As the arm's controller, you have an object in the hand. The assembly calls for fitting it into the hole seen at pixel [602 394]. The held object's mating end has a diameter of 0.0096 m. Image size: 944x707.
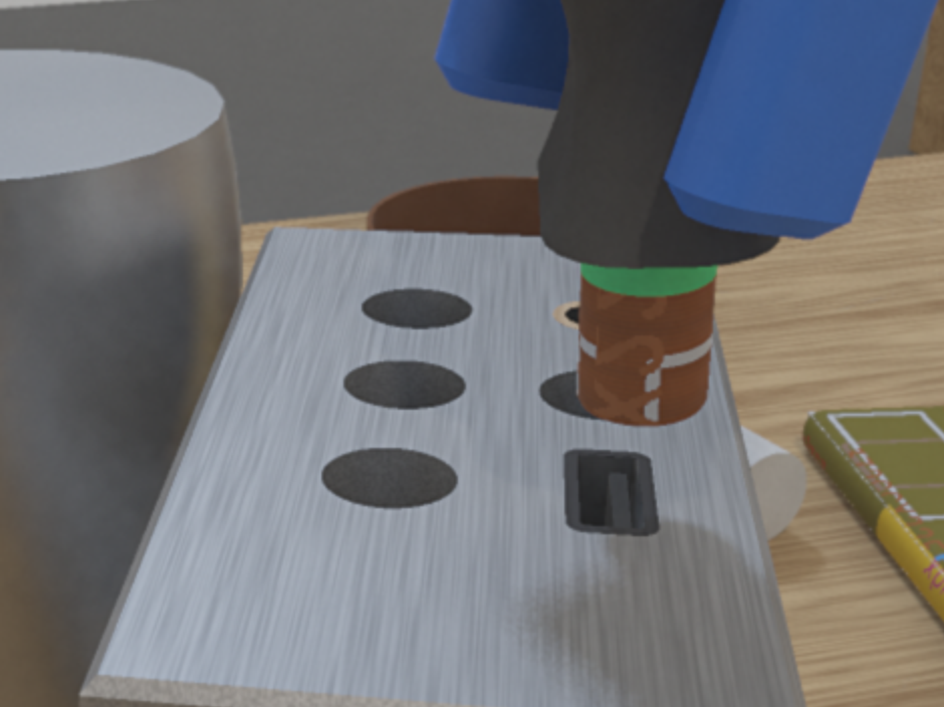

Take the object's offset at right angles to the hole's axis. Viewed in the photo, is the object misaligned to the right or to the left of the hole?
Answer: Right
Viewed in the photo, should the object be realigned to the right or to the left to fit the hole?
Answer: Left
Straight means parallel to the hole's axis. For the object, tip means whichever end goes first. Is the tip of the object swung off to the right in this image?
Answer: Yes.
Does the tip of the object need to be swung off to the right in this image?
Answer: No.
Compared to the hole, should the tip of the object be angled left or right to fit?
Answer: Left.
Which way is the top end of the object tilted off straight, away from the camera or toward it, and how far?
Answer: Toward the camera, 4 degrees
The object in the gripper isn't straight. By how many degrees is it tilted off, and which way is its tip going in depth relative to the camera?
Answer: 4°, tip away from the camera
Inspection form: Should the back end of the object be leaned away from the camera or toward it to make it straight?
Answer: The back end should be leaned 4° away from the camera.
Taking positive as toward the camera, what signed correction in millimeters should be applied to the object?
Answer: -19.4 mm
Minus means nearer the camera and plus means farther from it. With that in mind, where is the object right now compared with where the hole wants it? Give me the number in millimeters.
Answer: -19.4 mm
